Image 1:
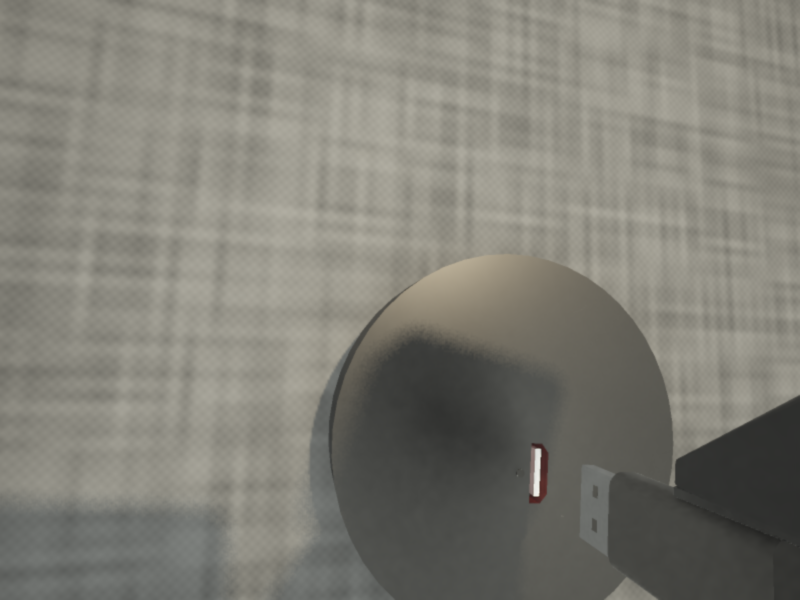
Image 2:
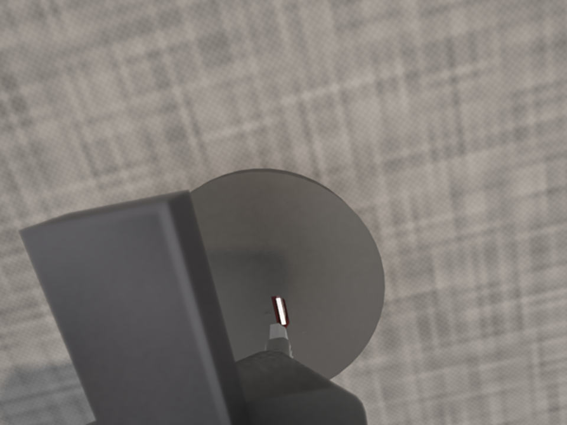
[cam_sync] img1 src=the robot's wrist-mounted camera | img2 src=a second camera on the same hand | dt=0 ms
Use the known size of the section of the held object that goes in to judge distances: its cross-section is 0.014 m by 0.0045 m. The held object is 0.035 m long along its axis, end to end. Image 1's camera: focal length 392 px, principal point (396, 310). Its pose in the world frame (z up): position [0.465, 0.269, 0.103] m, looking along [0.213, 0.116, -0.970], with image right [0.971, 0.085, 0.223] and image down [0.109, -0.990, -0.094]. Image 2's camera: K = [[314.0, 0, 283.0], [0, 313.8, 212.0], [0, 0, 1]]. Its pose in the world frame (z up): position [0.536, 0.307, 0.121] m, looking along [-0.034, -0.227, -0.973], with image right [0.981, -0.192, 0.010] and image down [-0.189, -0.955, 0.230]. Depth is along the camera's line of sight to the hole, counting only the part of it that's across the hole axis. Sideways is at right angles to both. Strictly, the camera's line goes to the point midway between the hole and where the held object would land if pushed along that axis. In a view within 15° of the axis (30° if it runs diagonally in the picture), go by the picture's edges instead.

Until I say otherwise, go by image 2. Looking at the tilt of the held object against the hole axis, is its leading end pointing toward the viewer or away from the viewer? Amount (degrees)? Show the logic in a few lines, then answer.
If it were straight, the held object would be seen about 36° from end-on
It's seen about 36° from end-on
Its back end leans 36 - 36 = 0°
Answer: 0 deg
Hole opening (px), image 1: (539, 473)
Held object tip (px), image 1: (589, 500)
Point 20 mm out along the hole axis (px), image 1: (597, 504)
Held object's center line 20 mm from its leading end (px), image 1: (679, 549)
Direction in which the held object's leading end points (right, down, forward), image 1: [-0.22, 0.09, 0.97]
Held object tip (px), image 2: (281, 341)
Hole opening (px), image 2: (281, 312)
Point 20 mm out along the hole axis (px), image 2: (281, 346)
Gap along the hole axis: 17.7 mm
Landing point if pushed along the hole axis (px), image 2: (281, 312)
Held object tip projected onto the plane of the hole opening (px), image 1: (539, 473)
